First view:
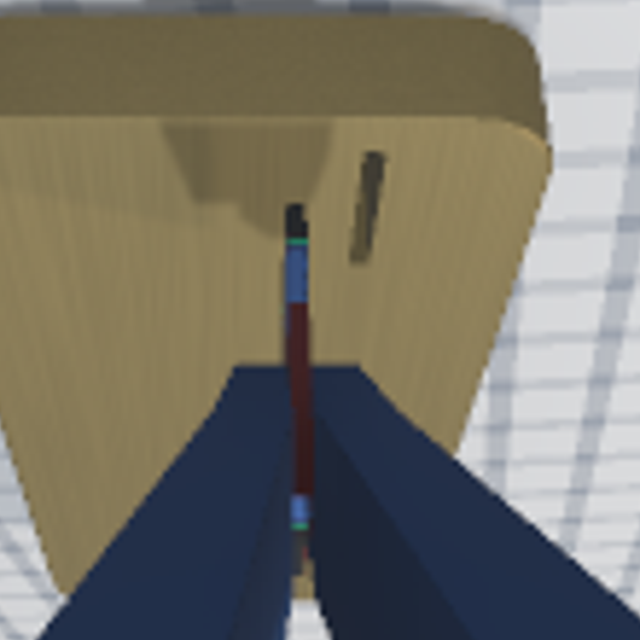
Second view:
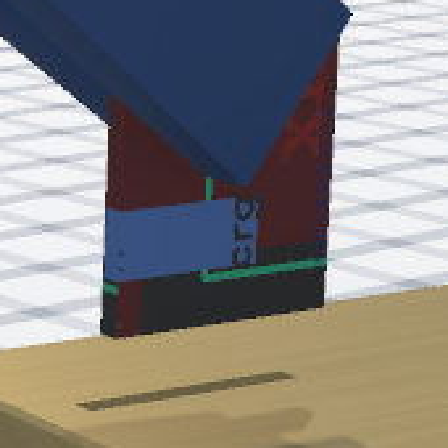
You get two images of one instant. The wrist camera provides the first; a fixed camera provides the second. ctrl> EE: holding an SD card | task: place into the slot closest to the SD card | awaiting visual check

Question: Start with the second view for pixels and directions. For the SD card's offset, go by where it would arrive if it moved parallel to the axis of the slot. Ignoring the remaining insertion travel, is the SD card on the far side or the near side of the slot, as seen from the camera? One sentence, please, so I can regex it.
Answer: It is on the near side.
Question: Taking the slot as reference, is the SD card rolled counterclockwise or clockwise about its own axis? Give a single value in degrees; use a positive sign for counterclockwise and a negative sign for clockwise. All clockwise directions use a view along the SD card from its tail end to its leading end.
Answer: 1
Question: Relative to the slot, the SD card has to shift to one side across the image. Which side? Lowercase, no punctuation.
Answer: left
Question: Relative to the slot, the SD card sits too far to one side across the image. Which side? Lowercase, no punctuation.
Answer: right
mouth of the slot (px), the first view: [366, 212]
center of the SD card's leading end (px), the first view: [293, 262]
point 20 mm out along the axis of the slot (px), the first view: [374, 368]
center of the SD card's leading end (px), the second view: [214, 321]
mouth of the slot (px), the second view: [187, 390]
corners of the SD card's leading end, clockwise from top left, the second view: [100, 334], [308, 303], [323, 308], [115, 340]
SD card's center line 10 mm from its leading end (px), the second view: [219, 212]
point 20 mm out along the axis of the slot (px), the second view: [198, 182]
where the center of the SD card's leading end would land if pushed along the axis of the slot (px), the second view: [209, 422]
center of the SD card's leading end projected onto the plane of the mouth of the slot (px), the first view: [291, 189]
